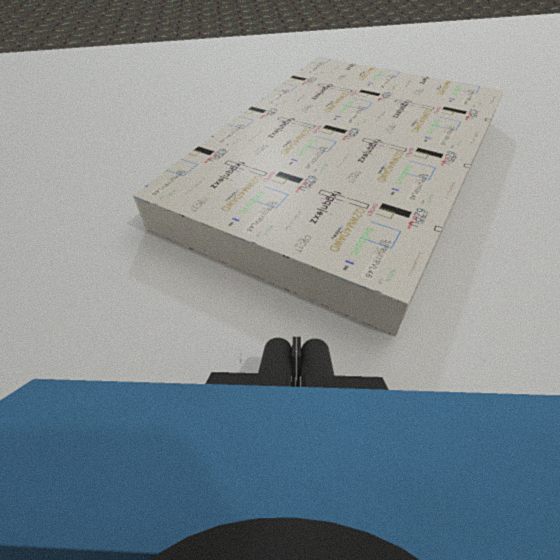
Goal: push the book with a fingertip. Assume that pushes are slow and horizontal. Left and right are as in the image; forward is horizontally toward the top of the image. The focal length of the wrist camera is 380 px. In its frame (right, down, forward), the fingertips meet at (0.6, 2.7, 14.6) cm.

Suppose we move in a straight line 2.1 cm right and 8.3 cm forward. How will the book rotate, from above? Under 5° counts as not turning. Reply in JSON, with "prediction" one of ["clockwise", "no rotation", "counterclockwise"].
{"prediction": "no rotation"}

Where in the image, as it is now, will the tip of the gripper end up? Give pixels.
(331, 211)

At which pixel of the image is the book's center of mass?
(344, 152)

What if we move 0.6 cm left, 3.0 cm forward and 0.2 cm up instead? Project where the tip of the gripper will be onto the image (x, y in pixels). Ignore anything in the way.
(280, 286)
